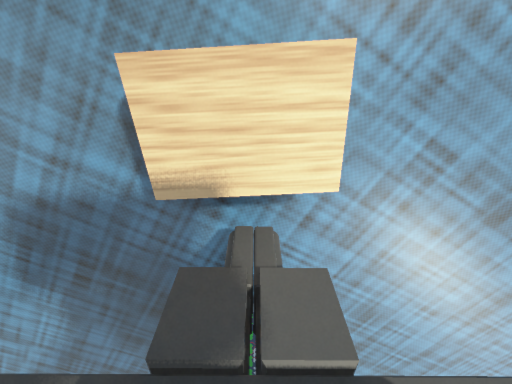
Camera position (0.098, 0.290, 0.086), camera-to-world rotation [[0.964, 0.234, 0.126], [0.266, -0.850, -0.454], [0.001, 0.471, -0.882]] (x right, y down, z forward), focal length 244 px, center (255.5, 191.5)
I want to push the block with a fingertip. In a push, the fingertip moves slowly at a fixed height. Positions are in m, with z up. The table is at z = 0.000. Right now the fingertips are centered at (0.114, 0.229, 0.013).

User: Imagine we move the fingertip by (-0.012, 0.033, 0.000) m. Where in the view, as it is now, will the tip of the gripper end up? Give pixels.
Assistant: (244, 162)

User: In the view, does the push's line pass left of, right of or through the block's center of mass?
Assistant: Through it

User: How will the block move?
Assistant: It slides along with almost no turn.
